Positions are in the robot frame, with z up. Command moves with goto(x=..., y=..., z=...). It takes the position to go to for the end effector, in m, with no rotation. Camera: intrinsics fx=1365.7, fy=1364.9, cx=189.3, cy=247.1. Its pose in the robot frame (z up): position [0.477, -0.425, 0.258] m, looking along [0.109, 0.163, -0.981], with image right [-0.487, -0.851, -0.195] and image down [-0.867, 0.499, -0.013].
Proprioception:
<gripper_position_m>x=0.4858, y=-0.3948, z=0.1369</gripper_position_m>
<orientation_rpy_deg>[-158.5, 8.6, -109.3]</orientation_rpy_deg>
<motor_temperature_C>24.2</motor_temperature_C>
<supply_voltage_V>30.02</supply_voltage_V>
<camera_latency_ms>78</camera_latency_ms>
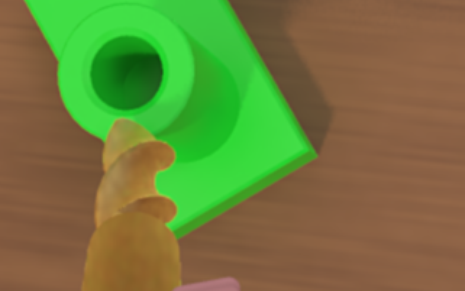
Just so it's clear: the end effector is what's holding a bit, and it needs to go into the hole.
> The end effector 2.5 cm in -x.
goto(x=0.4608, y=-0.3948, z=0.1369)
